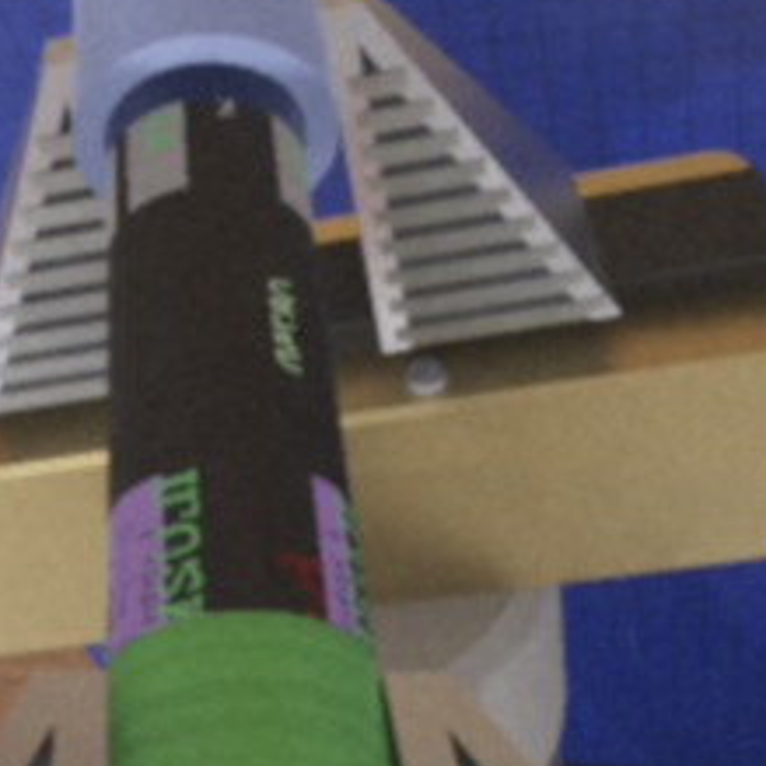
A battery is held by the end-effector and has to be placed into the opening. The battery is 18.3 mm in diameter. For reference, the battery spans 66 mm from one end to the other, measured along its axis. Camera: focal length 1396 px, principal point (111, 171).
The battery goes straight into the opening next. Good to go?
Yes. It's lined up and straight, so push it straight in.
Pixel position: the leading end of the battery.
(205, 169)
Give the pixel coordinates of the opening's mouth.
(205, 139)
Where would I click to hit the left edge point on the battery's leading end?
(108, 176)
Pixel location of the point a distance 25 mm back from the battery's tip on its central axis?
(220, 387)
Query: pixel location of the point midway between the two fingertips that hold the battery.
(241, 687)
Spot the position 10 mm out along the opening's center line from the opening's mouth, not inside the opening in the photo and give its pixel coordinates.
(211, 215)
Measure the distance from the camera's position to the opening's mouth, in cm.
13.3 cm
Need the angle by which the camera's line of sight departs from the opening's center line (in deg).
43 deg
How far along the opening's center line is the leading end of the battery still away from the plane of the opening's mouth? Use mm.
4.0 mm
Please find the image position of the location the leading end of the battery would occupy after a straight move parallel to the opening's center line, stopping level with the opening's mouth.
(203, 139)
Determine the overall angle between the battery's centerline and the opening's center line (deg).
0 deg
